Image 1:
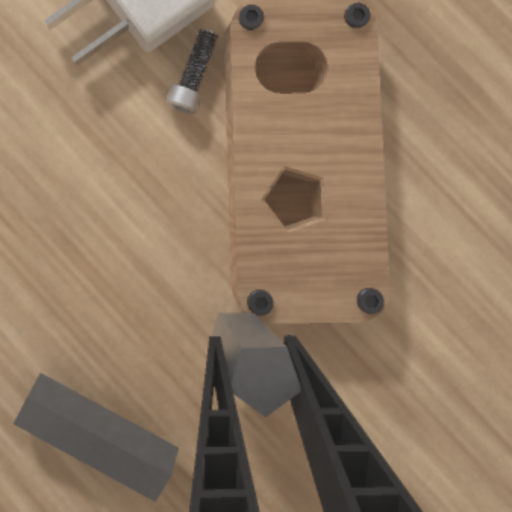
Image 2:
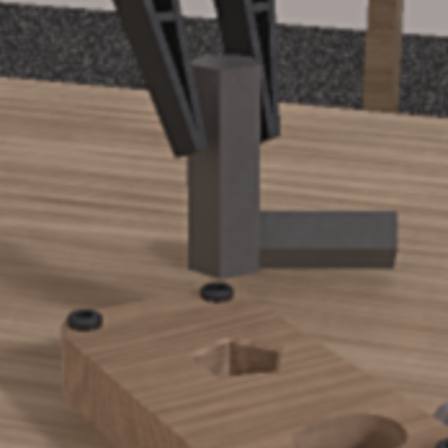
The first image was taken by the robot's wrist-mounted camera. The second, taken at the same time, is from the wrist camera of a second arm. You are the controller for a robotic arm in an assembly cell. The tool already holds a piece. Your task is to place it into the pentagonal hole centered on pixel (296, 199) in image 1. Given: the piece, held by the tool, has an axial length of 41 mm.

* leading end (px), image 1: x=236, y=336
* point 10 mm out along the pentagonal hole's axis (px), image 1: x=305, y=198
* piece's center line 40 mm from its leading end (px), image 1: x=263, y=376
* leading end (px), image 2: x=225, y=267
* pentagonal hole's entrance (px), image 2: x=238, y=356
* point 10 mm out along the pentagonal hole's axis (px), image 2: x=239, y=305
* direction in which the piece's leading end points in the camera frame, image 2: [-0.01, 0.92, 0.40]
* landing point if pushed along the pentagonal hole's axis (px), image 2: x=225, y=277
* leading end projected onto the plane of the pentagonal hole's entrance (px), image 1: x=235, y=335
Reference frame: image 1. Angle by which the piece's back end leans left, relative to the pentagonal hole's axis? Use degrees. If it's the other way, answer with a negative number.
0
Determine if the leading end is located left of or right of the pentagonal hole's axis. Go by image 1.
left
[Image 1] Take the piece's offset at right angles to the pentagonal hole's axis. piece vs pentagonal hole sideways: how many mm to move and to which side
16 mm, right
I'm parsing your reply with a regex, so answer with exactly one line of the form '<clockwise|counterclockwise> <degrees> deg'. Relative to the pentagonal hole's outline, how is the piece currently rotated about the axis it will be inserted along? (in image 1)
counterclockwise 18 deg
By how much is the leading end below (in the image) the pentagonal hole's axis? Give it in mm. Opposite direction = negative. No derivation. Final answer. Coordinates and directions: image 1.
35
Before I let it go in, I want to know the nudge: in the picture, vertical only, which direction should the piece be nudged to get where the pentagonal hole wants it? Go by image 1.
Up
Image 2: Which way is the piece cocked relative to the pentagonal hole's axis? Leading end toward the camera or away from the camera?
toward
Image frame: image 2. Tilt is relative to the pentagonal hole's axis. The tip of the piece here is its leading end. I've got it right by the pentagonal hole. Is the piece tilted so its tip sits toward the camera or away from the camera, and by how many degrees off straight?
Tip toward the camera, 2°
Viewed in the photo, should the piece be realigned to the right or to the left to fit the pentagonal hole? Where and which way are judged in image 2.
Right
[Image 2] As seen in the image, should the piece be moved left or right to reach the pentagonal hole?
Right
